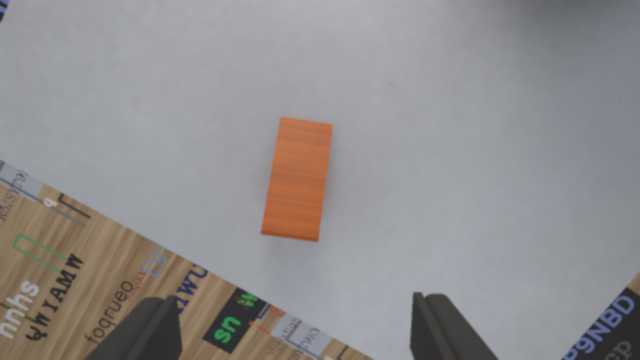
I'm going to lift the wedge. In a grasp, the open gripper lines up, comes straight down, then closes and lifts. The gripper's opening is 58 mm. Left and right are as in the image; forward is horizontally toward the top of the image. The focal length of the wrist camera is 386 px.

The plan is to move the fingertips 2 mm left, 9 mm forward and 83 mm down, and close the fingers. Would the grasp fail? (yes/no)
no
